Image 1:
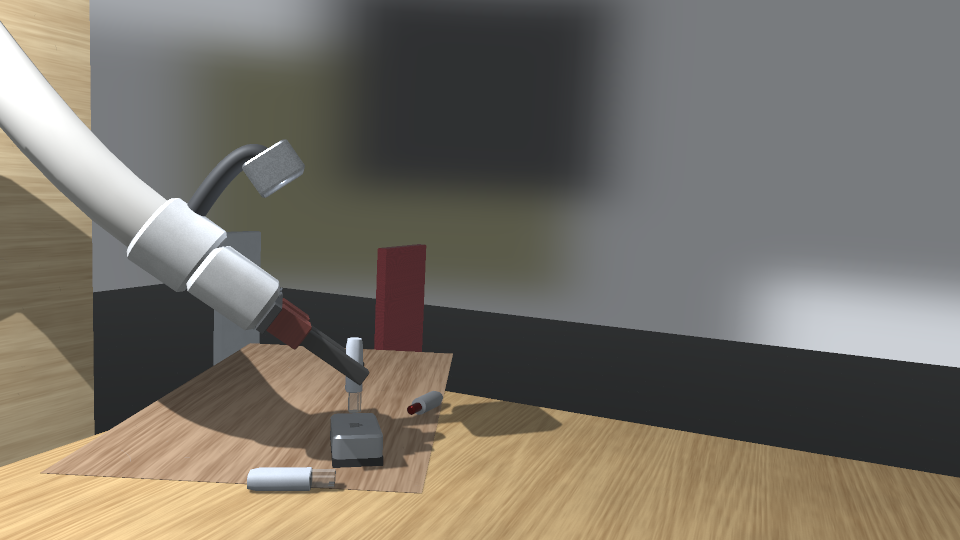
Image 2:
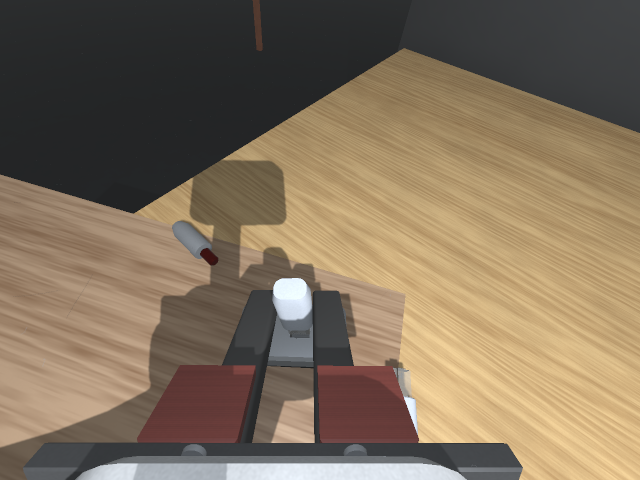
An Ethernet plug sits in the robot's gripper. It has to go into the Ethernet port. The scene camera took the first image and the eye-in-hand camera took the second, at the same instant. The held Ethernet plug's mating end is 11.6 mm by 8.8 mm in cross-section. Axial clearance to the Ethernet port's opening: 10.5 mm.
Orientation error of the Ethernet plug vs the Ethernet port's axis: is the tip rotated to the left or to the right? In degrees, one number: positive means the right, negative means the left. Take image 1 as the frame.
0
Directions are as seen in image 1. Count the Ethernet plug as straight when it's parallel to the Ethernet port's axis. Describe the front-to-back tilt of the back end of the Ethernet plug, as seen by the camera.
Leaning away from the camera
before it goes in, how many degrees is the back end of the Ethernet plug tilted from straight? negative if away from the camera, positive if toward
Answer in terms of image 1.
-2°
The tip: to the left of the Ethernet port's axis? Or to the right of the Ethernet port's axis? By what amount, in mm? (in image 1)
1.2 mm left
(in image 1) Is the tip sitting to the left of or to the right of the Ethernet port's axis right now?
Left
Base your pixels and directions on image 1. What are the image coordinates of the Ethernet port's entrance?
(354, 425)
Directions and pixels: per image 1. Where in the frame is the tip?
(353, 411)
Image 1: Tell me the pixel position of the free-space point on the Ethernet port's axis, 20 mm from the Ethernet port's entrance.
(355, 398)
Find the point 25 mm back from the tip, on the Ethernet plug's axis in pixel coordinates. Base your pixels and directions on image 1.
(353, 377)
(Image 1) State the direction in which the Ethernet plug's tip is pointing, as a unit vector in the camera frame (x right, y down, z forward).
[-0.02, 1.00, 0.00]
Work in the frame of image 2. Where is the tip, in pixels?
(299, 328)
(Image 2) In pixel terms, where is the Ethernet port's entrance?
(300, 332)
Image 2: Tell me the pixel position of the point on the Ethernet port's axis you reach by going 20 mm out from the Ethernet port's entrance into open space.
(298, 321)
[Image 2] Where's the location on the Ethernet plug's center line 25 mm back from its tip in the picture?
(296, 313)
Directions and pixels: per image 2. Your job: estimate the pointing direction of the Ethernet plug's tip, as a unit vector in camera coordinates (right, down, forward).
[0.04, 0.59, 0.81]
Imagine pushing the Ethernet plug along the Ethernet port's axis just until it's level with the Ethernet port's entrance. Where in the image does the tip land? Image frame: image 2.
(300, 334)
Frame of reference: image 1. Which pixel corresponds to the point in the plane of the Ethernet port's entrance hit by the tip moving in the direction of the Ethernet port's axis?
(352, 425)
